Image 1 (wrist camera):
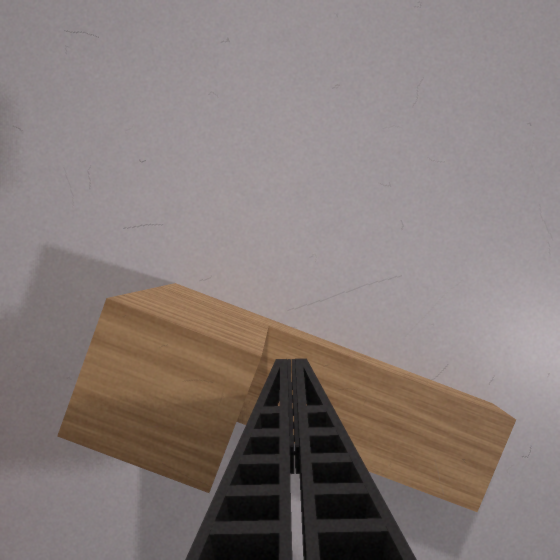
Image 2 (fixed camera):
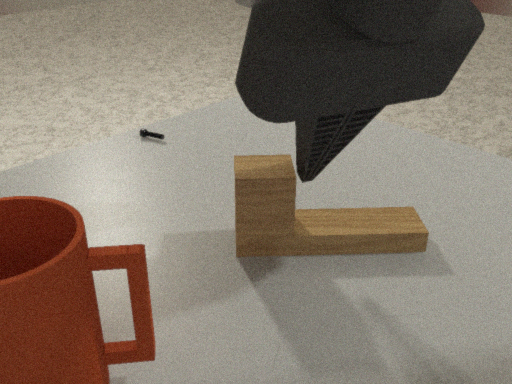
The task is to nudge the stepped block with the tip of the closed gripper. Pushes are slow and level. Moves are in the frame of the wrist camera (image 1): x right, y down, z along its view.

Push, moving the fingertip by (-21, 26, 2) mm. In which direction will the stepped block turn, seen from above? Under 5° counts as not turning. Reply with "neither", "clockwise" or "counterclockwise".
neither

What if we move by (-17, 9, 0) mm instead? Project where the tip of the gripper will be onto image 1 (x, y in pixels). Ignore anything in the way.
(236, 402)

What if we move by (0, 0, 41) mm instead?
(288, 349)

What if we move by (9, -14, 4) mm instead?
(320, 326)
